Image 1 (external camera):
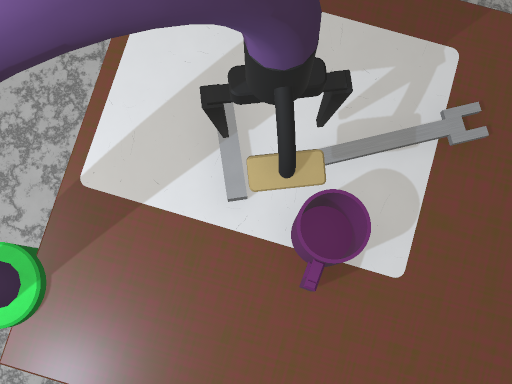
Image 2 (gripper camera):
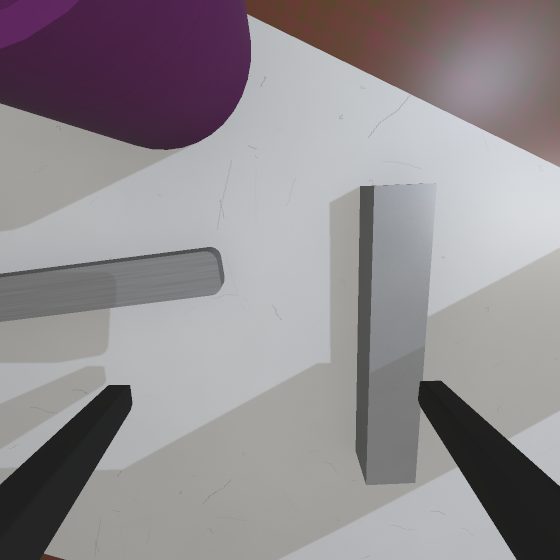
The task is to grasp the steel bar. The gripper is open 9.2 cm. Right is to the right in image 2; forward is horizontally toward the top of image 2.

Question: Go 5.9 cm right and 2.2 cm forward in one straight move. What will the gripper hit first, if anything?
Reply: Nothing
